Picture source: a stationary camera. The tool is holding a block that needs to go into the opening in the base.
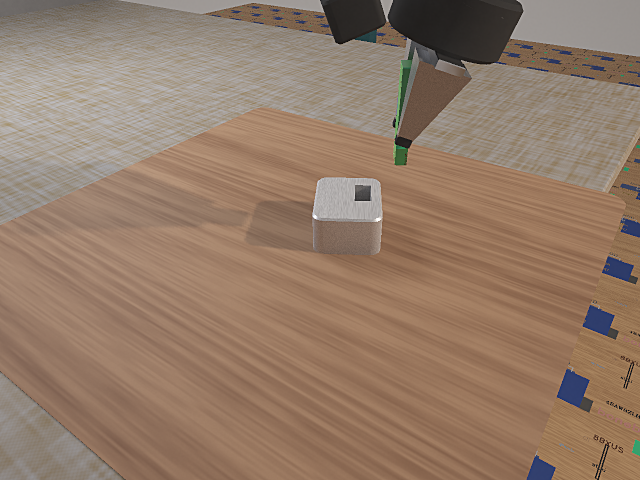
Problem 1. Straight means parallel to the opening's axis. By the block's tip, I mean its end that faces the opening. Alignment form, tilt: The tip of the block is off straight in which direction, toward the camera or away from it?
The tip is off straight by 3° toward the camera.
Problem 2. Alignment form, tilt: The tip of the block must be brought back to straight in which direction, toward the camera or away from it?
The tip must be brought back 3° away from the camera.
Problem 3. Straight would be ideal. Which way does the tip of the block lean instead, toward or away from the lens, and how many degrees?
Toward the lens, 3°
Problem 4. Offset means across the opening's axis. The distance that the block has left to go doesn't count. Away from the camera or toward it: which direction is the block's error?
Toward the camera.
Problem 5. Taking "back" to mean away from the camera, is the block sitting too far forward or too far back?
too far forward
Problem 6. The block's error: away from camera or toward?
Toward the camera.
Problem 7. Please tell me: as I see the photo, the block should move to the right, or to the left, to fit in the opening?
To the left
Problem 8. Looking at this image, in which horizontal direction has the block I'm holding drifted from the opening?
To the right.
